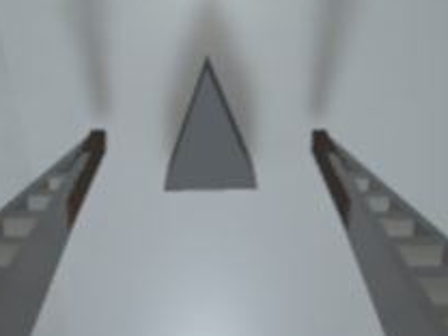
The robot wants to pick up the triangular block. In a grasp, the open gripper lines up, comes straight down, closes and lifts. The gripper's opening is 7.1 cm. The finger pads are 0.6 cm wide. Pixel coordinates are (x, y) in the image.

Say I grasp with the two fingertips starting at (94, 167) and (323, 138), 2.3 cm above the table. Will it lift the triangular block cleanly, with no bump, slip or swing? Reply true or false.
false
